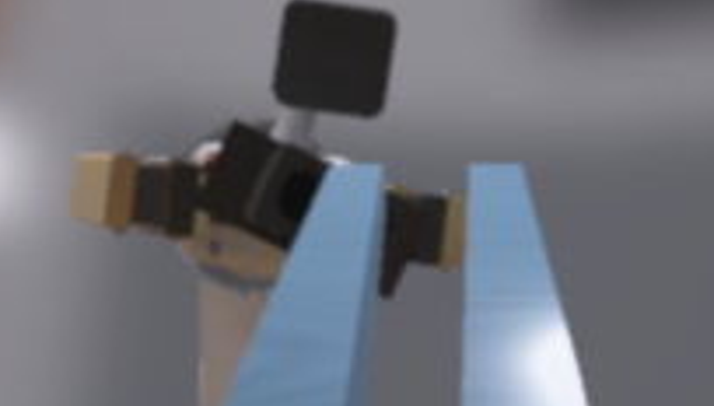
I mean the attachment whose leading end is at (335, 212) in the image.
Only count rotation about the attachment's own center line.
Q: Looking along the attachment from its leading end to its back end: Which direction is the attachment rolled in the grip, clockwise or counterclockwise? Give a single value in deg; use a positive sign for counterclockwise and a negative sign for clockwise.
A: -18
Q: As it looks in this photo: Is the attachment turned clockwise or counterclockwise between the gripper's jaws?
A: Clockwise
